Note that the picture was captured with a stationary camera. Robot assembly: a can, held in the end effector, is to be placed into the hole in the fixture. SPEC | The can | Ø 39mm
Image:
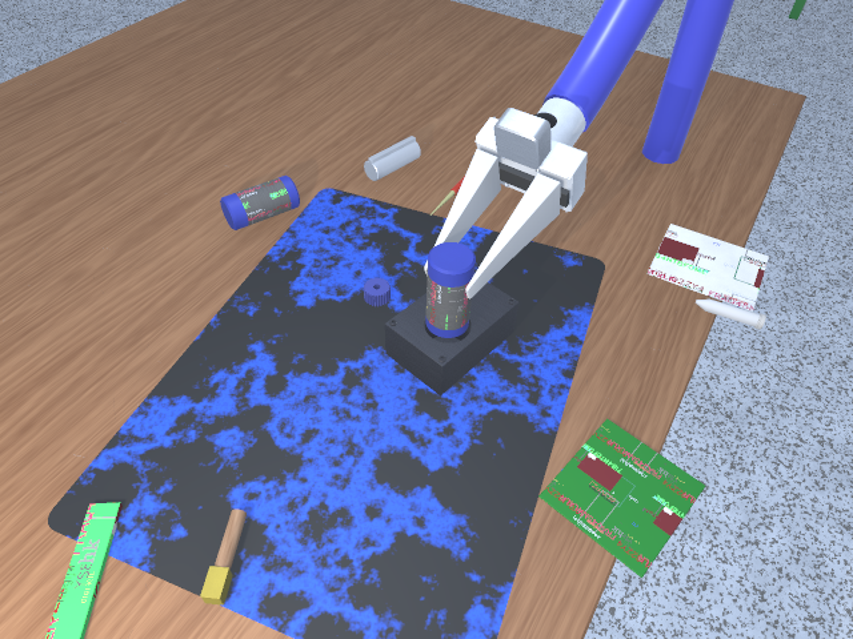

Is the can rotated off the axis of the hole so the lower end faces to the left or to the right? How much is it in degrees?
0°

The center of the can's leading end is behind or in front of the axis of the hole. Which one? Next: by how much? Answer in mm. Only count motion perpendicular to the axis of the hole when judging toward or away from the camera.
in front, 1.4 mm

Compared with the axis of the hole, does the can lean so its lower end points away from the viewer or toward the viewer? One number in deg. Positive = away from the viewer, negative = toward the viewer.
0

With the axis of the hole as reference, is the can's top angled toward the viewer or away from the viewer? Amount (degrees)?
0°
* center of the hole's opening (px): (447, 324)
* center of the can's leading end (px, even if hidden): (447, 323)
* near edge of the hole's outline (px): (446, 342)
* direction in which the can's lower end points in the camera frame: [-0.02, 0.67, 0.74]
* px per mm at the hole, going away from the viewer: 0.8
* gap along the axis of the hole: 3.9 mm
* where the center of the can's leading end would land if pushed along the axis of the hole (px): (446, 326)
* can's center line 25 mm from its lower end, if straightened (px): (448, 304)
